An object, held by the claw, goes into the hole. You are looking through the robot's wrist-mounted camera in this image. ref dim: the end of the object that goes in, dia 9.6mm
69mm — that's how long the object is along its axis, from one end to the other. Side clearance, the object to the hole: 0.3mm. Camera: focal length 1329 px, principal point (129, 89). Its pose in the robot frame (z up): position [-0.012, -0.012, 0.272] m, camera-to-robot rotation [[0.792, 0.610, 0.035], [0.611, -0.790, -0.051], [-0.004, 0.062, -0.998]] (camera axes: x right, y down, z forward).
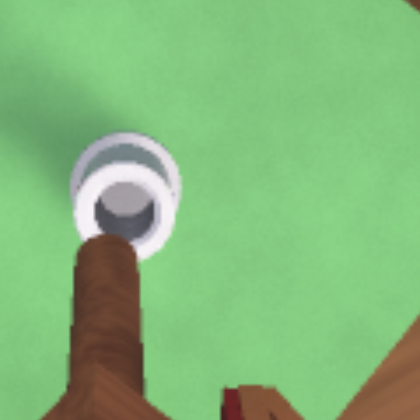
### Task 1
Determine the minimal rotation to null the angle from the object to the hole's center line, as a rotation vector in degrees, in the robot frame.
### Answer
[-10, -9, 0]
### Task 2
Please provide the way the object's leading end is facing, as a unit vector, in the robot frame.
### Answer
[-0.16, 0.18, -0.97]
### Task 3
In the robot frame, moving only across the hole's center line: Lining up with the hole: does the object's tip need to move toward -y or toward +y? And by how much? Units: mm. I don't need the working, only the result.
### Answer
+y, 4.8 mm
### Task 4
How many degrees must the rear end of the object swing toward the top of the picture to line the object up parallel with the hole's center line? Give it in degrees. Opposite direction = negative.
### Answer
14
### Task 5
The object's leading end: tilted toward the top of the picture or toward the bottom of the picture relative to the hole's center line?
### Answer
up
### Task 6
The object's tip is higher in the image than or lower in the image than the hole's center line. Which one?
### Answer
lower
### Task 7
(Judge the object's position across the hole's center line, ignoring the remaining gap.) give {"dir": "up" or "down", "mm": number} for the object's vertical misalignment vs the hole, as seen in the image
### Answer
{"dir": "down", "mm": 4.2}
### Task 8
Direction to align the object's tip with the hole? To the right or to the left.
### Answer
right
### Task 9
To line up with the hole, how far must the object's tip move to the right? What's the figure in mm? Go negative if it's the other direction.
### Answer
2.5
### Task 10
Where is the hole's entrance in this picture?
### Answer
(124, 212)
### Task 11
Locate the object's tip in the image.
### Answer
(106, 263)
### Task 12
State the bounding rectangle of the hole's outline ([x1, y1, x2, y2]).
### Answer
[93, 182, 154, 243]
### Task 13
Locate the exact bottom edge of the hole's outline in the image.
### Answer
(124, 243)
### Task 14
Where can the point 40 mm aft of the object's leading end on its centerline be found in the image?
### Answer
(105, 402)
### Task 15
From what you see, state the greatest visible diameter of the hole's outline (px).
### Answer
61 px
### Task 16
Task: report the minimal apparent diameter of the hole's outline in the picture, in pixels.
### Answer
60 px
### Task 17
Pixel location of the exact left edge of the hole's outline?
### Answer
(93, 212)
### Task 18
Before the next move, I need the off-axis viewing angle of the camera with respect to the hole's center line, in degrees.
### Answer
9 degrees
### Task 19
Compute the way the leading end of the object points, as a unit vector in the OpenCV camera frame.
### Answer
[-0.01, -0.30, 0.95]
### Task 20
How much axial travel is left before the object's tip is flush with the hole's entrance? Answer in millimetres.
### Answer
Unclear when looking along the axis: about 5 to 28 mm. A look from the side would help.
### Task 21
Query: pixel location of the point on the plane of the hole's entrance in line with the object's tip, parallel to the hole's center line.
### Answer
(109, 237)
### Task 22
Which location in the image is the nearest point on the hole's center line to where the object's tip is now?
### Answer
(123, 235)
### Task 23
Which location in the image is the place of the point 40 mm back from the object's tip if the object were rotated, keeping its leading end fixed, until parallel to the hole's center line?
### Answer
(99, 327)
